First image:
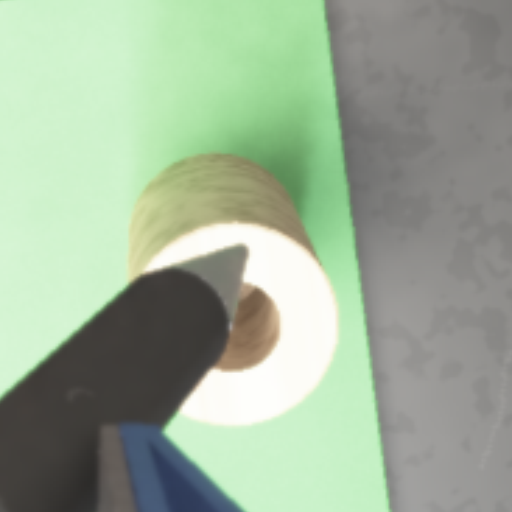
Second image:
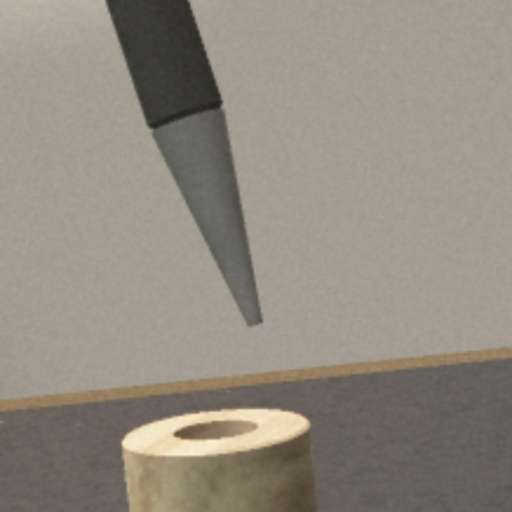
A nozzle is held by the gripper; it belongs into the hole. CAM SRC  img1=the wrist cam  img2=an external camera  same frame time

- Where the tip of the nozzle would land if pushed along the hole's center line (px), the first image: (234, 227)
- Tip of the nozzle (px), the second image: (255, 325)
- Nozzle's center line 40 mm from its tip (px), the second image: (165, 54)
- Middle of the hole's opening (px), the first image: (233, 326)

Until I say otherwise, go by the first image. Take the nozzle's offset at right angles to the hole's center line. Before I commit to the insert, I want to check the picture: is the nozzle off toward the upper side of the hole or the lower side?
It's off toward the upper side in the picture.

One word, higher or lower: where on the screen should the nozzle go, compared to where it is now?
lower
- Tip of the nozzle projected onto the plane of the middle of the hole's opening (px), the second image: (263, 409)
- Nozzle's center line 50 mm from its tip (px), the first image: (114, 385)
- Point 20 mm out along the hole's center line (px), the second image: (201, 283)
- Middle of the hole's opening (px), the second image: (215, 429)
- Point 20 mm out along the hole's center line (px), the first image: (244, 378)
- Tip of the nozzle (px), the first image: (240, 251)
